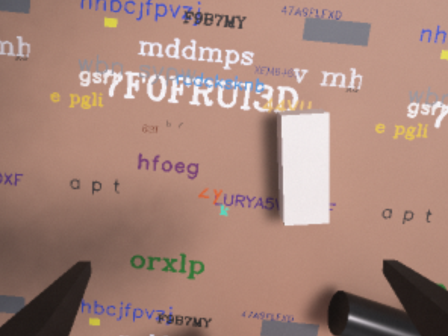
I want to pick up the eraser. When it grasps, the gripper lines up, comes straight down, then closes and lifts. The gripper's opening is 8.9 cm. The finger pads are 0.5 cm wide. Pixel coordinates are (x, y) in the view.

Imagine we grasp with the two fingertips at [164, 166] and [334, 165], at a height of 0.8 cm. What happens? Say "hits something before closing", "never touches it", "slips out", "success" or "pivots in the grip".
success
